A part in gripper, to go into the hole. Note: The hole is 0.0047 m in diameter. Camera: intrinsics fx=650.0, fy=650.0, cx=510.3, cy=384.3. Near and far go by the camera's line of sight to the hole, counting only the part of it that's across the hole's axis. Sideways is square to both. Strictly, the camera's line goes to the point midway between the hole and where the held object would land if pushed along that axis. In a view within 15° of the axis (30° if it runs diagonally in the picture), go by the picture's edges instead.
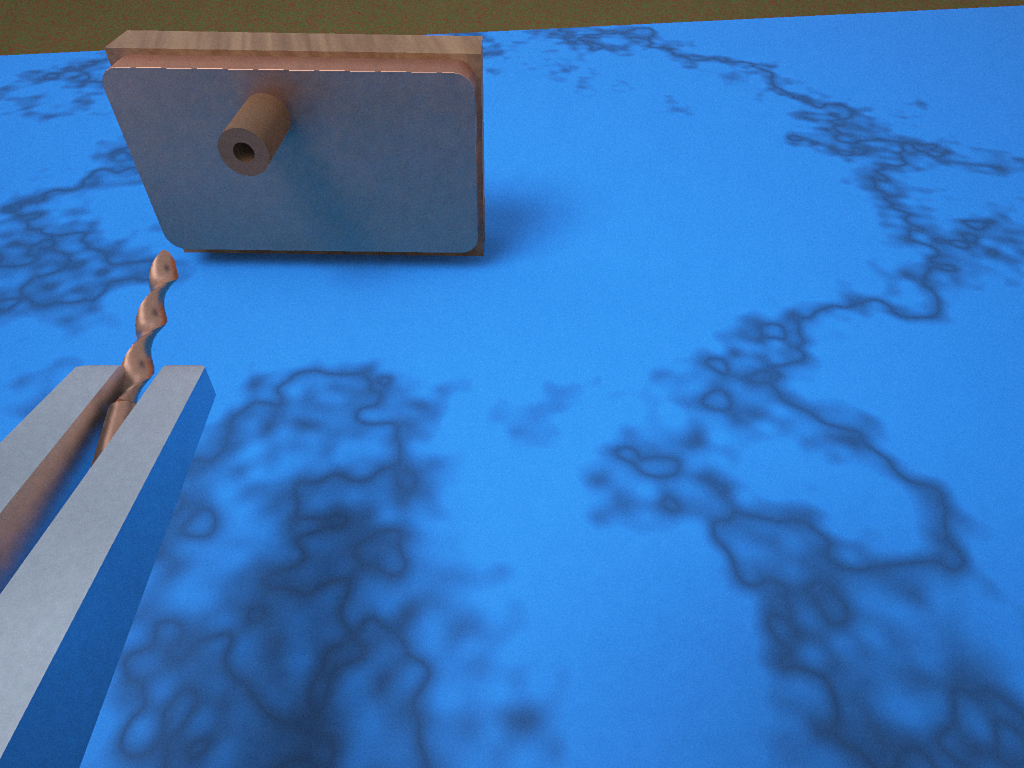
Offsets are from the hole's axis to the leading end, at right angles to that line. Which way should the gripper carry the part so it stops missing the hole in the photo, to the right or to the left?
It should carry it to the right.

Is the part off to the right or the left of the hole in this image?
The left

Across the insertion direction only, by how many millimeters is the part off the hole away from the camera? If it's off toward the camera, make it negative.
-0.8 mm

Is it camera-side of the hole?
Yes.

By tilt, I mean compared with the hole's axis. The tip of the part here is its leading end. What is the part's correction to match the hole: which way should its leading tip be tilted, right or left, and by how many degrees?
Right, 10.2 degrees
